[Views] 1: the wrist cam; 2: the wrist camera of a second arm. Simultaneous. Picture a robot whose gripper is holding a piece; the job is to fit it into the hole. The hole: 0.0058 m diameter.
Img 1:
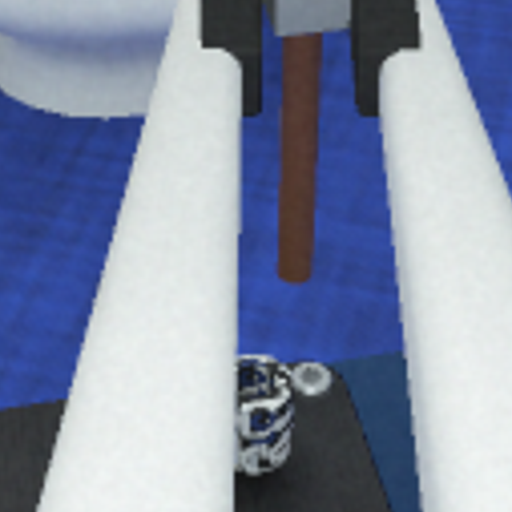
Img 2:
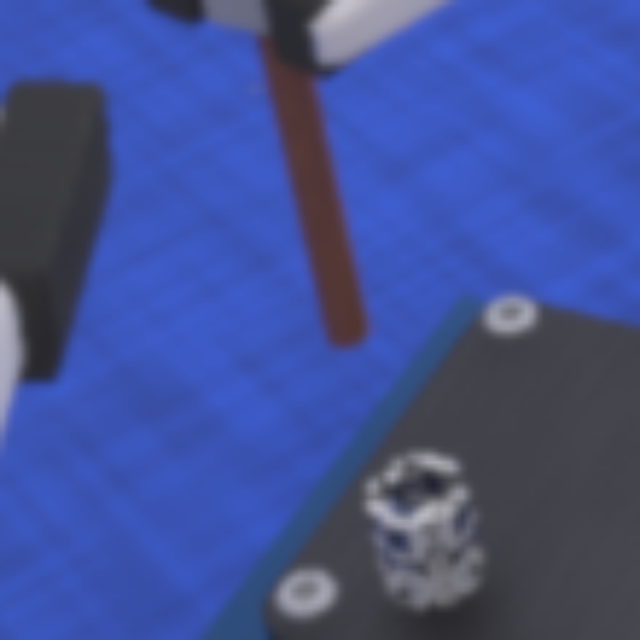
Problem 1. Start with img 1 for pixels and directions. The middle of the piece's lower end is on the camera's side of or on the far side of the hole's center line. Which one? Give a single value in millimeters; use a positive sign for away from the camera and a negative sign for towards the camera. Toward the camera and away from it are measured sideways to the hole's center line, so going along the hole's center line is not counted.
0.4
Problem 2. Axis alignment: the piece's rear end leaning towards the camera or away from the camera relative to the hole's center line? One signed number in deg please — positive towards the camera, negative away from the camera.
0
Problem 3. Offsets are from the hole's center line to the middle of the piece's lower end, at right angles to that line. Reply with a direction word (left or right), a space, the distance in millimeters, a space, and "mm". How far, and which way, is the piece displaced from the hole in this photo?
right 5.1 mm
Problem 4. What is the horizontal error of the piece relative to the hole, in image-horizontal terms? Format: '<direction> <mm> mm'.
right 5.1 mm
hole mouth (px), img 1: (253, 380)
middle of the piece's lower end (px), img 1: (294, 273)
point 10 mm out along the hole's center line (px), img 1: (254, 327)
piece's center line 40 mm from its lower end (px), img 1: (303, 12)
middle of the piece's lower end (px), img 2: (348, 335)
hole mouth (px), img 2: (416, 489)
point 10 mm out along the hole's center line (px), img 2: (401, 419)
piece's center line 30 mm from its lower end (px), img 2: (293, 94)
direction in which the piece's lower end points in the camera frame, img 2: [0.11, 0.78, 0.62]
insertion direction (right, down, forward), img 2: [0.11, 0.77, 0.62]
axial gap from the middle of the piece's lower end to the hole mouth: 19.4 mm
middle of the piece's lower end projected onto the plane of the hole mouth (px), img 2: (379, 472)
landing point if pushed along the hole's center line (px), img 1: (291, 379)
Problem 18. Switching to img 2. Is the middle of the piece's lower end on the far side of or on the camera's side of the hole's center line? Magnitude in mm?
far side, 3.8 mm
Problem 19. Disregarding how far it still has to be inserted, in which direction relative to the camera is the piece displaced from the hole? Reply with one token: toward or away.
away
